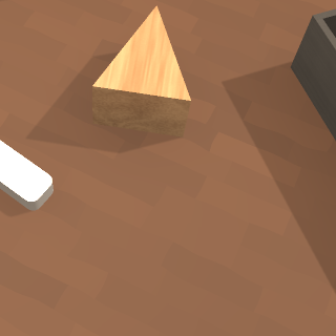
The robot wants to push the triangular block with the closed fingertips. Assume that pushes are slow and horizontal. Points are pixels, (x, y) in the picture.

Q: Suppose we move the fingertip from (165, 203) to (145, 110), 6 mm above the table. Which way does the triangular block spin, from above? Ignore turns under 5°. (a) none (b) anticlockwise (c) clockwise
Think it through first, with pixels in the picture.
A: In the picture, it goes mostly up.
The center of mass is at (144, 82). Projected to the push's height, it's at (143, 94).
The push's line passes through the center of mass.
Pushing up, through the center of mass, slides it with almost no turn.
Answer: a
